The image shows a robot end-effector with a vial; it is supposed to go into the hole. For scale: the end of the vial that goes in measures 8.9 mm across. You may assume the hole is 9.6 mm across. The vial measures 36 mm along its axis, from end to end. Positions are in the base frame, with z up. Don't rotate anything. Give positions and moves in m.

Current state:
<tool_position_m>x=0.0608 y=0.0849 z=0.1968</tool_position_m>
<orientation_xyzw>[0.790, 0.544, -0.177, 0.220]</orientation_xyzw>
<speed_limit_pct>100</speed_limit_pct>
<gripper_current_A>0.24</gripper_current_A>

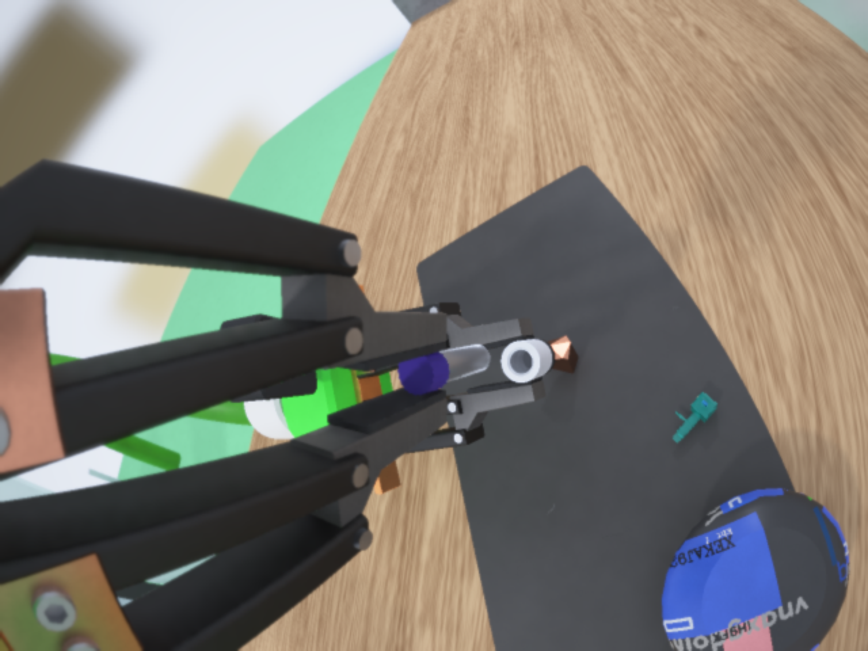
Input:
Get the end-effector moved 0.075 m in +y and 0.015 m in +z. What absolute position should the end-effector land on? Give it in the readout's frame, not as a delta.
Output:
x=0.0608 y=0.1599 z=0.2118

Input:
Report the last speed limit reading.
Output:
100%
